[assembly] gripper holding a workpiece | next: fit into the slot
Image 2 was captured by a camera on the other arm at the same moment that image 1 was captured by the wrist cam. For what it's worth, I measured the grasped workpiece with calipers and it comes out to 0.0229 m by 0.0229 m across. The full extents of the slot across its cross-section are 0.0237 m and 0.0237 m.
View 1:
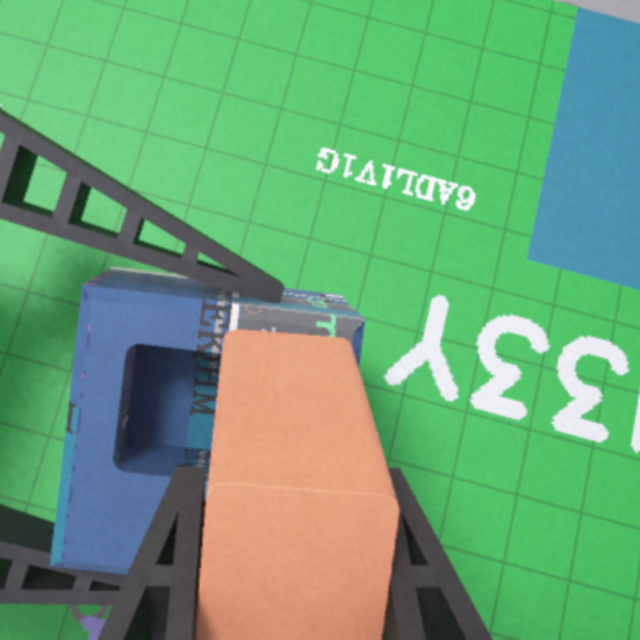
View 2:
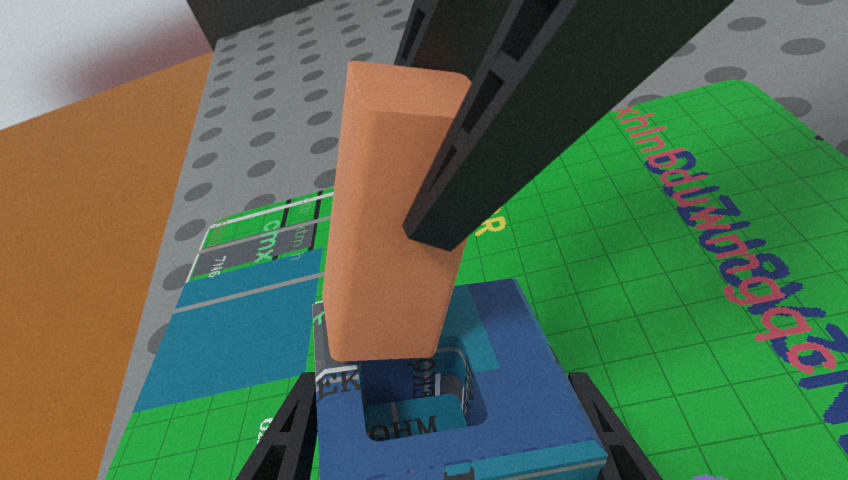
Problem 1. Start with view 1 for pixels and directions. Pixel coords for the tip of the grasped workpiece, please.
(282,393)
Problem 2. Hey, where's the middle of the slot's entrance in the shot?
(184,414)
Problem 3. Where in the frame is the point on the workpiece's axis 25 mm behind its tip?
(287,459)
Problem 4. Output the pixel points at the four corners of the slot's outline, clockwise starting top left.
(126,341), (257,357), (240,485), (111,470)
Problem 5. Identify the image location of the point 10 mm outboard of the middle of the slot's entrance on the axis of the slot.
(181,428)
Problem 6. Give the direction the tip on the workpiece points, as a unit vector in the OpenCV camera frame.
[0.00, -0.24, 0.97]
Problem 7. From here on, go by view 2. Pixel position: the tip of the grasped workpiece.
(376,321)
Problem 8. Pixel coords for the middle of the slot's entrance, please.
(418,383)
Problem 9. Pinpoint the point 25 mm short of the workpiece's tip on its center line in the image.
(394,230)
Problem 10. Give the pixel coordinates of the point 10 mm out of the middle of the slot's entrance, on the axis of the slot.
(418,349)
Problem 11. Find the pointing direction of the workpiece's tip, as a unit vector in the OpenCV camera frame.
[-0.19, 0.82, 0.55]
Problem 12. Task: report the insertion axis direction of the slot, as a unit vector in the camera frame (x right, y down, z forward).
[0.00, 0.81, 0.58]
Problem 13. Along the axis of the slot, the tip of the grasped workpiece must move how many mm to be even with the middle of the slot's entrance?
2 mm
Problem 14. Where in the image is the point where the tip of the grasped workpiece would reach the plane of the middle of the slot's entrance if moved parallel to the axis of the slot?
(377,329)
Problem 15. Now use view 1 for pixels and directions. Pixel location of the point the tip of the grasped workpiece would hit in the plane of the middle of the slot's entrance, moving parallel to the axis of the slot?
(282,390)
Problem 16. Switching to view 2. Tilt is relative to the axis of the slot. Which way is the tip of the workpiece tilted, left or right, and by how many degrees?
Left, 11 degrees
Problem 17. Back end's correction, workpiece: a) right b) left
b
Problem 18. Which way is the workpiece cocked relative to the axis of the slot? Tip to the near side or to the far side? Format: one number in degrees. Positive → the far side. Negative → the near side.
-1
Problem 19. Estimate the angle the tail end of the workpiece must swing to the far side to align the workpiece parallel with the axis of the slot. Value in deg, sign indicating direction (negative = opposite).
-1
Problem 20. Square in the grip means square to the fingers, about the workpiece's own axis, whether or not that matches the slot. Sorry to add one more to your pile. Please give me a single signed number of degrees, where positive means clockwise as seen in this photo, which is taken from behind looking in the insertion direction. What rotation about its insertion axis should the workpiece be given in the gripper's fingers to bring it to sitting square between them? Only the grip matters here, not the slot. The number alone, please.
-5
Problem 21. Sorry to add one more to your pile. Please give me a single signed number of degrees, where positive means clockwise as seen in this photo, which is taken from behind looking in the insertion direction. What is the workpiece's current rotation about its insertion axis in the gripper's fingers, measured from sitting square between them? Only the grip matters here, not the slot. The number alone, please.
5
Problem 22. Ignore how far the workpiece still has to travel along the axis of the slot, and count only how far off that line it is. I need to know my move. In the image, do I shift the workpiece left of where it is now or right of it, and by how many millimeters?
Right of it, 8 mm
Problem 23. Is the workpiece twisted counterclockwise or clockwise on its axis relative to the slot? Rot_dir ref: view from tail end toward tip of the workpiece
Counterclockwise
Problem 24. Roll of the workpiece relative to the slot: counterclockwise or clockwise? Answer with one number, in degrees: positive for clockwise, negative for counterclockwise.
-2
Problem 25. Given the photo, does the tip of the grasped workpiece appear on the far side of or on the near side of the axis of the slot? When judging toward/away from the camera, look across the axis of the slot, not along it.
Far side
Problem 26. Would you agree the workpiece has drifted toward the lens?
No
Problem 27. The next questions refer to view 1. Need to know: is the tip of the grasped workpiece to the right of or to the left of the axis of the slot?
Right
